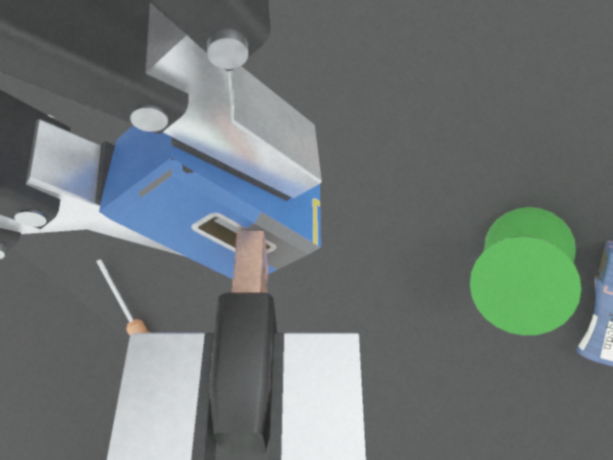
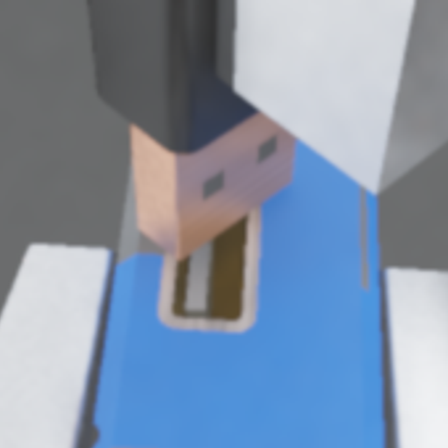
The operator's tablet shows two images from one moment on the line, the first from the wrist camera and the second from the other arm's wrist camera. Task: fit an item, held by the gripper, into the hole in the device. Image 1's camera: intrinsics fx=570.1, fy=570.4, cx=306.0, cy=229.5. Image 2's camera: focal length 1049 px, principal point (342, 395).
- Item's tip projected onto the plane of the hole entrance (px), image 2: (217, 208)
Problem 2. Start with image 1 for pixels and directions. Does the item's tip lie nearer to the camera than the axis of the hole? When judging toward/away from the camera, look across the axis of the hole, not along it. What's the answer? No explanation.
No
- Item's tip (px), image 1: (253, 249)
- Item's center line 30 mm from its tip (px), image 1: (242, 427)
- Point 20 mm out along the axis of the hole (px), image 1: (225, 350)
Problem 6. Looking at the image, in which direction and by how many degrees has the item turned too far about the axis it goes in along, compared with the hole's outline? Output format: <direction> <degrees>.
clockwise 43
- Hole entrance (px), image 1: (235, 237)
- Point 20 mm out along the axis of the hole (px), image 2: (214, 24)
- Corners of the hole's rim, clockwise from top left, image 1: (196, 227), (215, 215), (272, 246), (252, 257)
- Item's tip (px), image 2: (217, 205)
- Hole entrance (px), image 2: (212, 251)
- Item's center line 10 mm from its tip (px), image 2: (218, 102)
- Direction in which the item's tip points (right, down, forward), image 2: [-0.11, 0.54, 0.84]
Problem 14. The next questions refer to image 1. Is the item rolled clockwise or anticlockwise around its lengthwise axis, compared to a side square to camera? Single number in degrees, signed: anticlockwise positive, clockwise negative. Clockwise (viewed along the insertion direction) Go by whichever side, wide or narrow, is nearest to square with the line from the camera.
+6
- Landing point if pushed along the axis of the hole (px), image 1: (253, 247)
